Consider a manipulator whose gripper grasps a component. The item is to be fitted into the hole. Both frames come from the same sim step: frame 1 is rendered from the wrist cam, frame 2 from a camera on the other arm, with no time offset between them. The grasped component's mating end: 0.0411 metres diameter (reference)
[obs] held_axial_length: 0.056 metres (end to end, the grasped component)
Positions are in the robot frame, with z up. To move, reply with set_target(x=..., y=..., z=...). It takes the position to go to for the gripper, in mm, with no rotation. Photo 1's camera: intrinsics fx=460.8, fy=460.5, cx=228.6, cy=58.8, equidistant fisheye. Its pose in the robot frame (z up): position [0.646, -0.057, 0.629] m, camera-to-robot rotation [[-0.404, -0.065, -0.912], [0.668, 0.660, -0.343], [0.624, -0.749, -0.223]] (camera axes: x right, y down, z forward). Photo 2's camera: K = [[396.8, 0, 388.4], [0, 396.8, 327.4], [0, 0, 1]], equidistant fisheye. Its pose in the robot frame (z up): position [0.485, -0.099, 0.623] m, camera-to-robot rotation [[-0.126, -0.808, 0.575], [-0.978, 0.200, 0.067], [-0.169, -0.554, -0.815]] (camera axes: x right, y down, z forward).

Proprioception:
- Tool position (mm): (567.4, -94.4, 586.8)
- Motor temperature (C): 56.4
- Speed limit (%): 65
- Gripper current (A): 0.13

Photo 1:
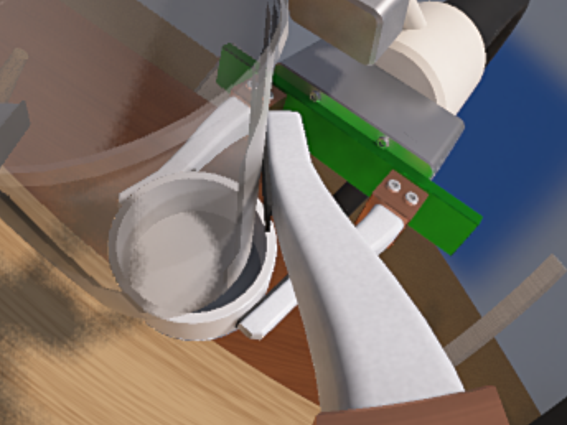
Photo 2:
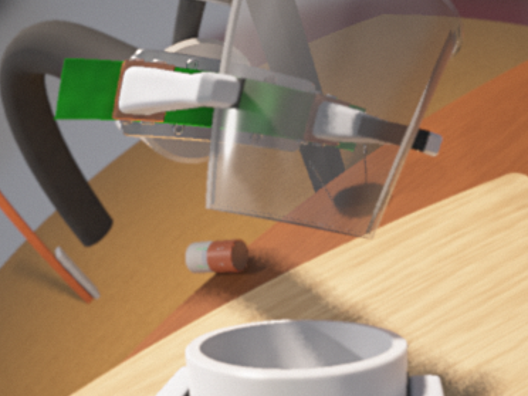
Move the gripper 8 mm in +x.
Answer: set_target(x=575.4, y=-94.4, z=586.8)
